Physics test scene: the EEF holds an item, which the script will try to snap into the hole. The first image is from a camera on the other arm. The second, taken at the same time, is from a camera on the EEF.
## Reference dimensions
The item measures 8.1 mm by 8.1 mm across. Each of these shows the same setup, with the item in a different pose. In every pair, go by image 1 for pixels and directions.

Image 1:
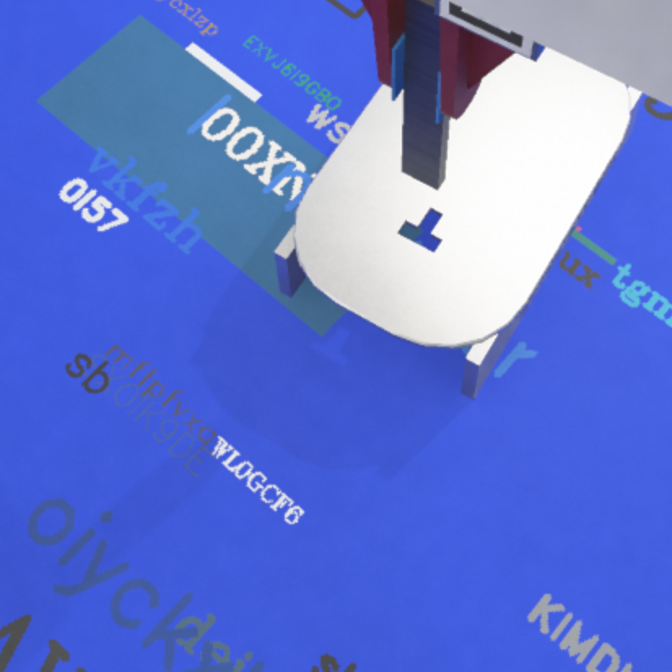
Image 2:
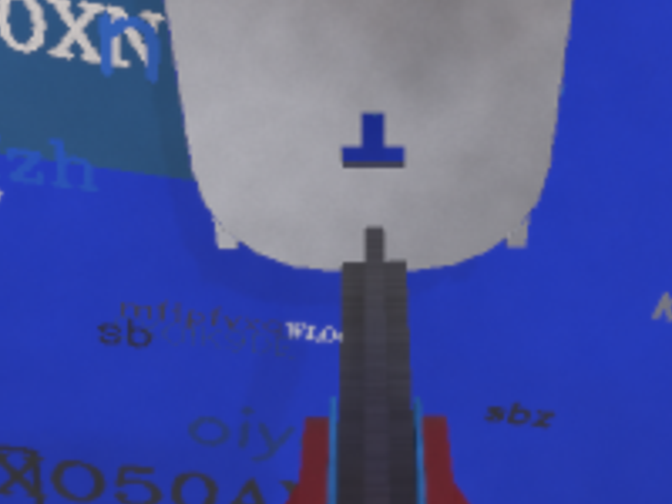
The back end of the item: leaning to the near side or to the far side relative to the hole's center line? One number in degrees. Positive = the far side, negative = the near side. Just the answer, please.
0
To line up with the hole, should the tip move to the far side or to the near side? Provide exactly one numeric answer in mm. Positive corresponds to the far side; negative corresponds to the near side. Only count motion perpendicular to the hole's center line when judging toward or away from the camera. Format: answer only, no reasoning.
0.0
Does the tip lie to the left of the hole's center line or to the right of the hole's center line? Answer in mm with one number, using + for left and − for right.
0.0

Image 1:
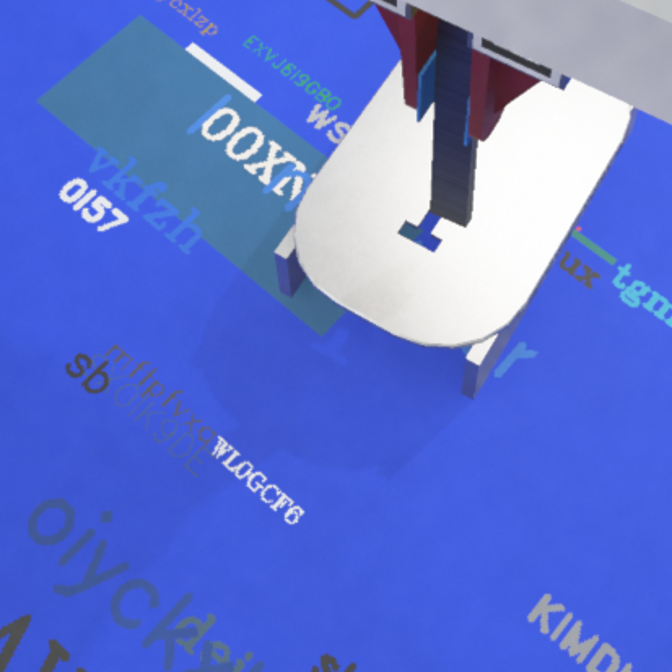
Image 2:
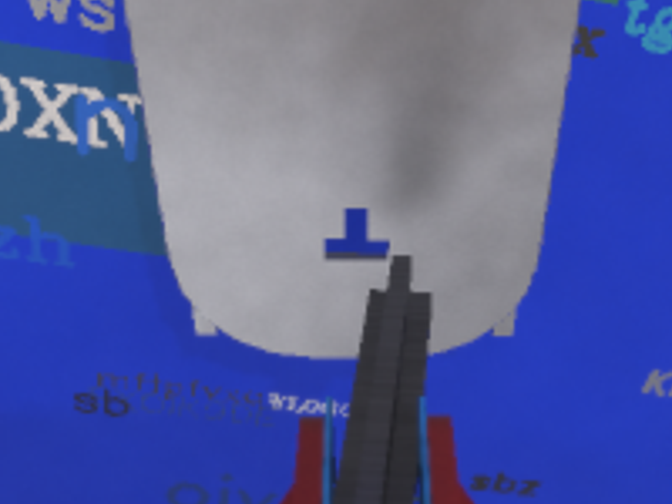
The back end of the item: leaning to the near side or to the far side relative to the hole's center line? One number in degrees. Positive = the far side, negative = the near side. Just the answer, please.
11
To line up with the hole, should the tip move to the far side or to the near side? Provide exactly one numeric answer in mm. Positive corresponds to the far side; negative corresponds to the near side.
1.2
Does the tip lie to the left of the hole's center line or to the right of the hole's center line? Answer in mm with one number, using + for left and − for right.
-5.9
